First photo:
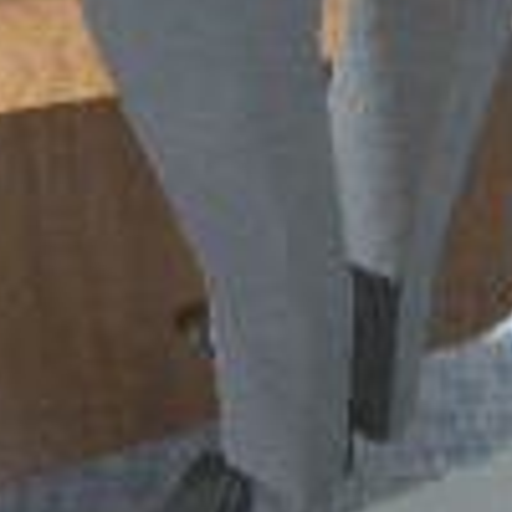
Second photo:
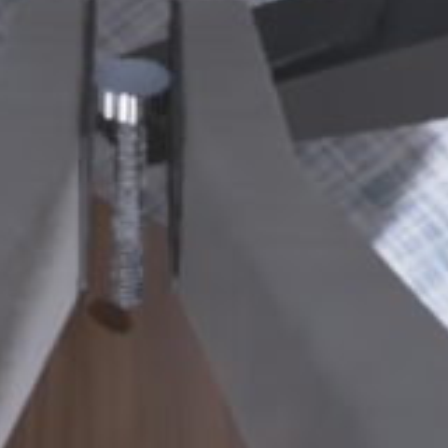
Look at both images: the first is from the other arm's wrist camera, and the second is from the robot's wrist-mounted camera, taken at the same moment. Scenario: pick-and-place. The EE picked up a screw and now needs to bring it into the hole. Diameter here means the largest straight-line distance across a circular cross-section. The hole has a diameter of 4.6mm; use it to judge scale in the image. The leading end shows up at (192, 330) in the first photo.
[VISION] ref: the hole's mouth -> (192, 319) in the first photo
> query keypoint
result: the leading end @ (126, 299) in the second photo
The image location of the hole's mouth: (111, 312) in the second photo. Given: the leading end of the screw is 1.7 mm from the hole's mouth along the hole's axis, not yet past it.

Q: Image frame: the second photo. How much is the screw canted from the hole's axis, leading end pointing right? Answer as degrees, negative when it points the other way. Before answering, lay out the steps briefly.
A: Leading end at (126, 299)
20 mm back along its center line: (130, 112)
If it were straight, that would be at (224, 134)
The difference has a component of 91.2 px left
At about 11.12 px/mm, that's 91.2 / 11.12 = 8.2 mm
Its tail end leans asin(8.2 / 20) = 24° that way, so its leading end points right
=> +24
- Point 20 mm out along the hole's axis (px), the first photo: (254, 411)
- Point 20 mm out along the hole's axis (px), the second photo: (209, 148)
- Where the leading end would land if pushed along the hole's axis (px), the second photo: (118, 312)
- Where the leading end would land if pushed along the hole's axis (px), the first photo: (187, 323)
